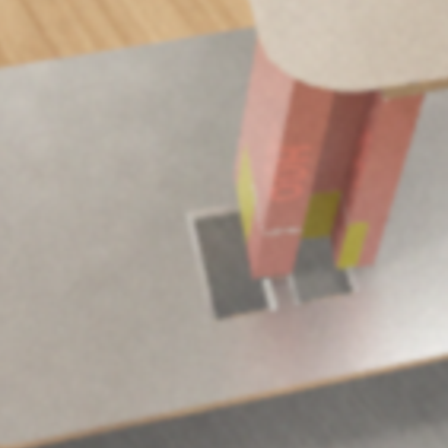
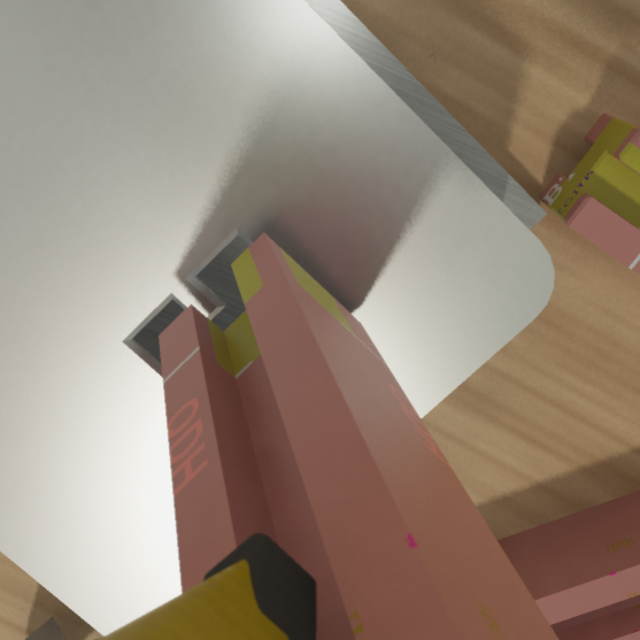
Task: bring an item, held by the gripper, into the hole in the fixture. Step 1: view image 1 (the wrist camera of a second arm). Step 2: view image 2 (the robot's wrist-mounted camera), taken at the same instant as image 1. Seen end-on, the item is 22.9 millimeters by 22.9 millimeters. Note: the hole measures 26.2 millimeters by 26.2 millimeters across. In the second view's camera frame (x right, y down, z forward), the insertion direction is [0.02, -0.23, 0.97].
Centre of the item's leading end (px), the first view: x=302, y=220
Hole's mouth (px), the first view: x=270, y=251
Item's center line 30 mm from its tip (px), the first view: x=324, y=128
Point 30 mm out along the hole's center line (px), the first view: x=264, y=139
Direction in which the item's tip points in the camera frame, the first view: [-0.17, 0.66, 0.74]
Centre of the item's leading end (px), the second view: x=261, y=327
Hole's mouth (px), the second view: x=239, y=342
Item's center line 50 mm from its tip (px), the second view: x=334, y=530
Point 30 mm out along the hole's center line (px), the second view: x=218, y=431
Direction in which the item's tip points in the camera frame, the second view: [-0.20, -0.28, 0.94]
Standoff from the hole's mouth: 6.1 mm
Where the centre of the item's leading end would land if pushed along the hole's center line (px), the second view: x=264, y=313
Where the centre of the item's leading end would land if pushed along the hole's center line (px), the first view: x=303, y=242

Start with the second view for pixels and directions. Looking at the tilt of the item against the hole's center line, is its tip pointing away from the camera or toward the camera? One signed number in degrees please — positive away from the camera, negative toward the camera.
-0.4

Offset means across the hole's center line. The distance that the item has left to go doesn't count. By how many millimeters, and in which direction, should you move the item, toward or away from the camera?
5.8 mm away from the camera

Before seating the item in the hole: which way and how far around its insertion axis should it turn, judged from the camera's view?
counterclockwise 1.6°

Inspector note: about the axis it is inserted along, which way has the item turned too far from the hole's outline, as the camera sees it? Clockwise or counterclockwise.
clockwise

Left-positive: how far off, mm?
-3.0 mm

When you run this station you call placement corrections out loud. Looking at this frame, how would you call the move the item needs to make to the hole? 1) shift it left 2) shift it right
1

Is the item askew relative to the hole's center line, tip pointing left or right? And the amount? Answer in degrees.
Left, 13.0°

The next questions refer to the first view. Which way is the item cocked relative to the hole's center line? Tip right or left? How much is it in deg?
Left, 8.5°

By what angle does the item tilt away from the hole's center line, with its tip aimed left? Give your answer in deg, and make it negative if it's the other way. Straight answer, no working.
8.5
